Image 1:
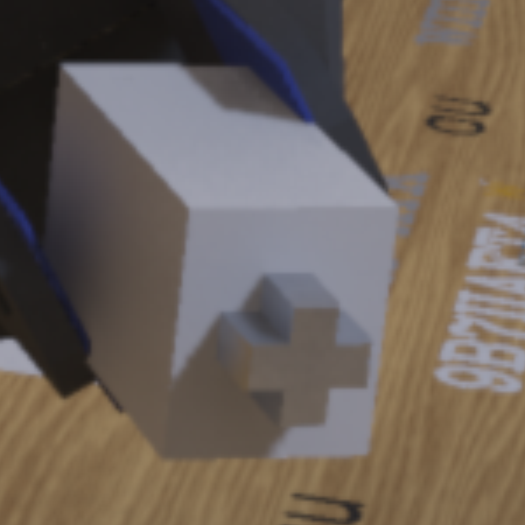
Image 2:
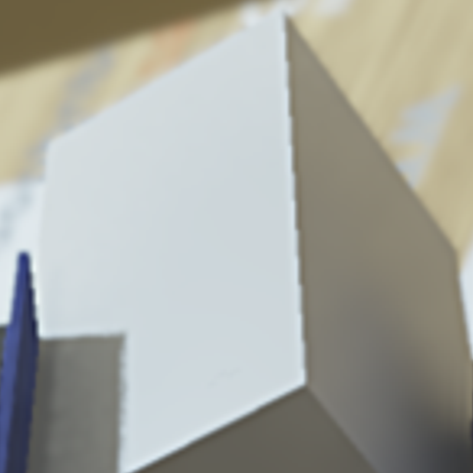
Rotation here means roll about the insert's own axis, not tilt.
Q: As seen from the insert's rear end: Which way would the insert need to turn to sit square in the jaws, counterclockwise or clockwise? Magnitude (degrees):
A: 32° clockwise
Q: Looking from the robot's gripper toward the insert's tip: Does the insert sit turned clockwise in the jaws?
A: No
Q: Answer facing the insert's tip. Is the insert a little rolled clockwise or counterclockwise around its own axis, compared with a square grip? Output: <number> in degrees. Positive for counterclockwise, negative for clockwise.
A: -32
